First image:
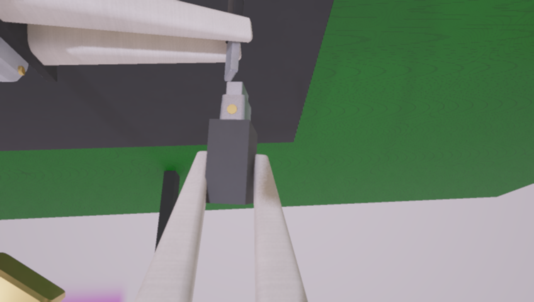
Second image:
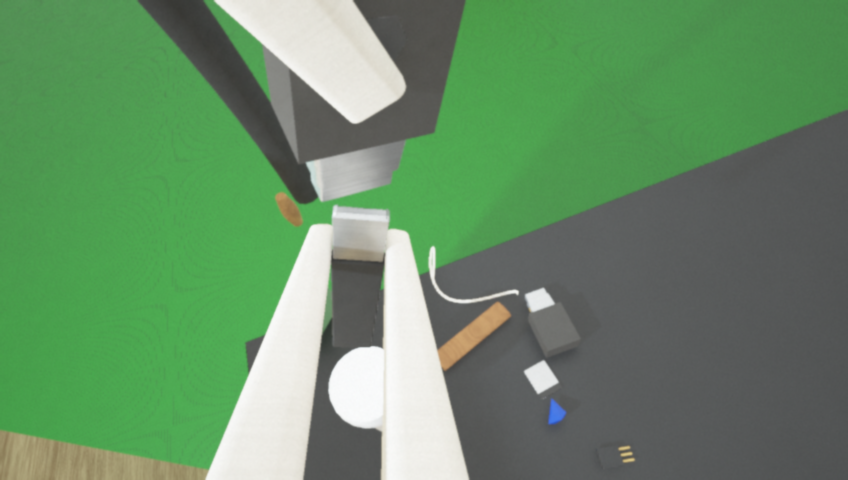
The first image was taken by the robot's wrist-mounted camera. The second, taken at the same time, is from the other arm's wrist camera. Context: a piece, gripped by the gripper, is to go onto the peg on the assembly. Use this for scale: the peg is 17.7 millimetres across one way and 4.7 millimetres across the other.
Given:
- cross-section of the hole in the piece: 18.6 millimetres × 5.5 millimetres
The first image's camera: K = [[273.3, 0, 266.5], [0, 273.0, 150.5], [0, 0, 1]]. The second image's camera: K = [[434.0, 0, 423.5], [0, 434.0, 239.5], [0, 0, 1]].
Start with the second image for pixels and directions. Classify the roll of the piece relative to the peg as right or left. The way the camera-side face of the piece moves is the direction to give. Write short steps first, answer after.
Across its leading end, its midline runs from [316, 191] to [385, 173]
Matched to the peg, that would run from [314, 178] to [388, 185]
So it's rolled about 26° right
Answer: right
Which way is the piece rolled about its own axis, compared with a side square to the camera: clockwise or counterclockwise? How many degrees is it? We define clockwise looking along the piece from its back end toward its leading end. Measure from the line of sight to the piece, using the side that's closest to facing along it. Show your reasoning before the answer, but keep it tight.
Across its leading end, its midline runs from [316, 191] to [385, 173]
Square to the camera, that would run from [314, 179] to [388, 184]
So it's rolled about 23° counterclockwise
Answer: 23° counterclockwise
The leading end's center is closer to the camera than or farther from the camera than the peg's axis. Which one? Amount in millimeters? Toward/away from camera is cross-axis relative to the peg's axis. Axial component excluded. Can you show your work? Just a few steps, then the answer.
The second image: leading end at [351, 182], peg at [361, 211]
The first image: leading end at [238, 88], peg at [230, 76]
Let g be the gap along the axis, d the offset away from the second image's camera, and s the offset to the right in the second image
s ≈ -3.5 mm
In the second image it looks 8.7 mm out along the axis: 0.61 g + 0.79 d + 0.02 s = 8.7
In the first image it looks 6.8 mm out along the axis: 0.92 g + 0.07 d + 0.4 s = 6.8
Solving: g = 8.6 mm, d = 4.5 mm
Answer: 4.5 mm farther
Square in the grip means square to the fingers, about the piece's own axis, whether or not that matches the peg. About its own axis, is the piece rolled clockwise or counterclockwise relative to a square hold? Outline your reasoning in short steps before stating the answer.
Across its leading end, its midline runs from [316, 191] to [385, 173]
Square in the fingers, that would run from [314, 185] to [387, 178]
So it's rolled about 12° counterclockwise
Answer: counterclockwise
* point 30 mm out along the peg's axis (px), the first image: [227, 123]
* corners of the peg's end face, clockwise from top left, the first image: [230, 70], [237, 71], [230, 82], [224, 81]
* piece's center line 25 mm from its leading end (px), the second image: [354, 117]
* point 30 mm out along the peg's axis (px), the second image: [366, 140]
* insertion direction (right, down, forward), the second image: [-0.16, 0.56, 0.81]
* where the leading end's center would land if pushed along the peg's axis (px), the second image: [351, 199]
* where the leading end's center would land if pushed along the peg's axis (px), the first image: [239, 75]
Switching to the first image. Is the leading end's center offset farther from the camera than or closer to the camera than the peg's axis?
closer
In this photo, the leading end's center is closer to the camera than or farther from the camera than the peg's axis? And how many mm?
2.5 mm closer
